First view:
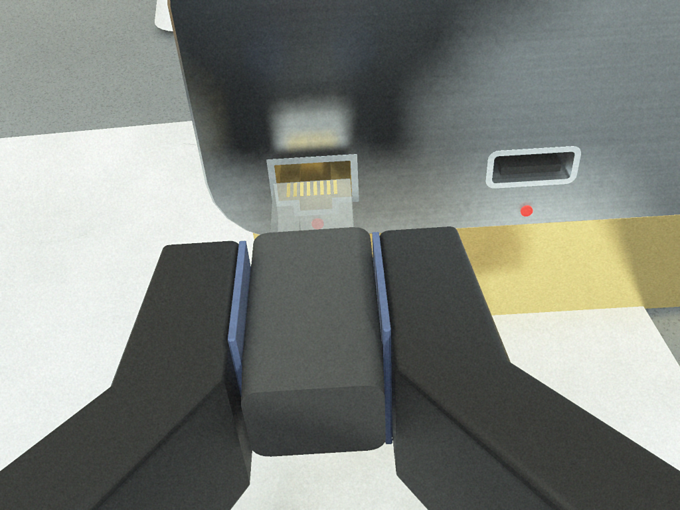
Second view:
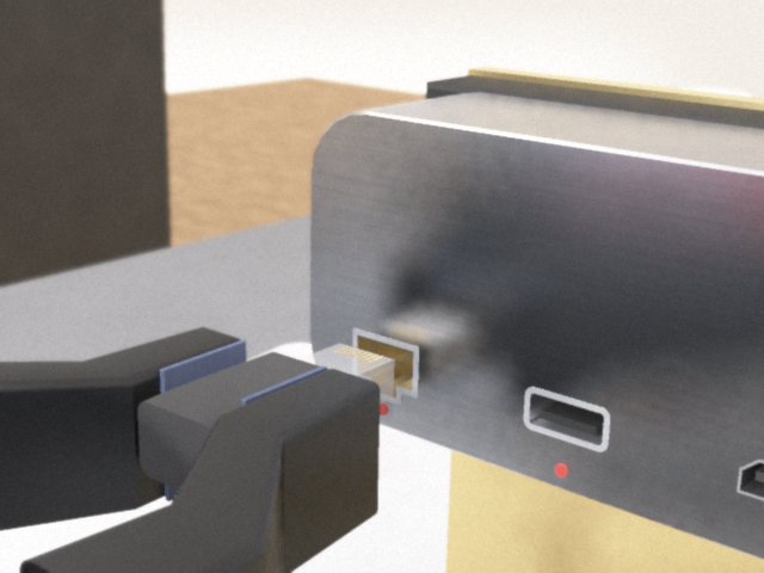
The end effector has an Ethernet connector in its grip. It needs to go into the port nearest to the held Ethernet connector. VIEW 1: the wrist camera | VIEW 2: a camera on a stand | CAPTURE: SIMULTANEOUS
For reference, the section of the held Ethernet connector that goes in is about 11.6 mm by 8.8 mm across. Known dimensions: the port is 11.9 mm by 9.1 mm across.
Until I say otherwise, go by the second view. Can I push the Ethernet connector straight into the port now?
Yes. It's lined up and straight, so push it straight in.
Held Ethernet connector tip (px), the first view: [313, 197]
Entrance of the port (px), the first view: [313, 181]
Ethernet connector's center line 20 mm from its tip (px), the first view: [314, 286]
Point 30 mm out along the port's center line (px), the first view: [315, 315]
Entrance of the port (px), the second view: [384, 362]
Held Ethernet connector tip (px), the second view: [367, 369]
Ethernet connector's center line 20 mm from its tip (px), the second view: [283, 405]
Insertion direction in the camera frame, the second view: [0.63, -0.22, 0.74]
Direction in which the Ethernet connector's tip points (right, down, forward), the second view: [0.63, -0.22, 0.74]
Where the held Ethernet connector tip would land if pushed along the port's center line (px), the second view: [384, 362]
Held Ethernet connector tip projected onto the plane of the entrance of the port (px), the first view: [313, 181]
